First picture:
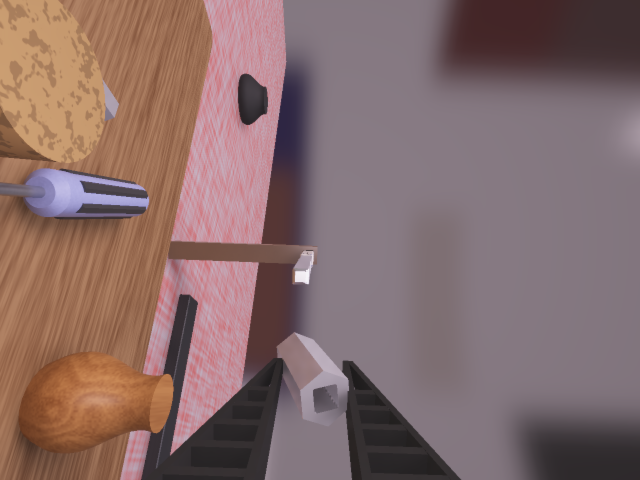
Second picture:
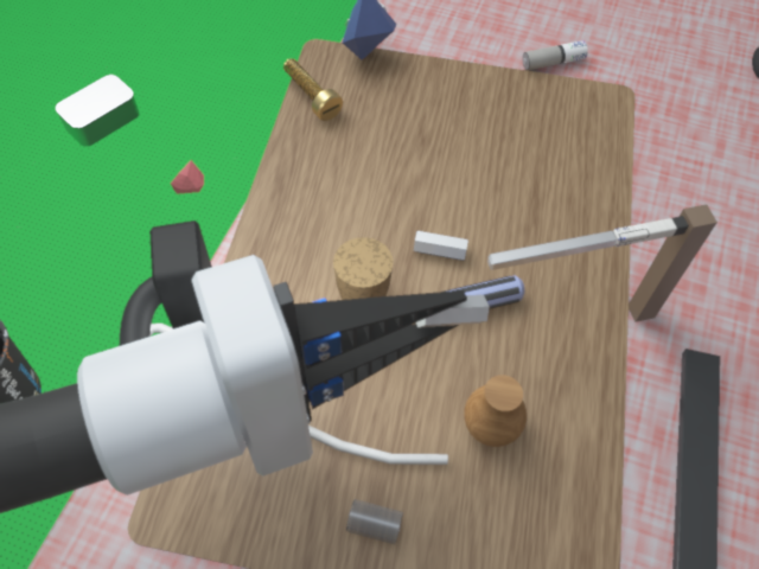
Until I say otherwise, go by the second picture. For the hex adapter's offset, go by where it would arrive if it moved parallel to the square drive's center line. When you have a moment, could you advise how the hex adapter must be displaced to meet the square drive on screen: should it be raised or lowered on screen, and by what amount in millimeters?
Raised, 22 mm
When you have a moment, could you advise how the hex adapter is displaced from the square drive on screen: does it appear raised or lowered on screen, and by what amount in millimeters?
Lowered, 22 mm
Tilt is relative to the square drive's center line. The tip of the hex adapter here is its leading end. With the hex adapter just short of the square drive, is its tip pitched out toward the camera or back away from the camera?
Back away from the camera
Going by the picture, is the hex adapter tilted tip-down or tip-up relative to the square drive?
tip-down
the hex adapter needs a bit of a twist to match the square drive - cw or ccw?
cw
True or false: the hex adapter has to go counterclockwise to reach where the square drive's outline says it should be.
False.
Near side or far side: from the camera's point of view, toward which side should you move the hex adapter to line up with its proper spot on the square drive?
Far side
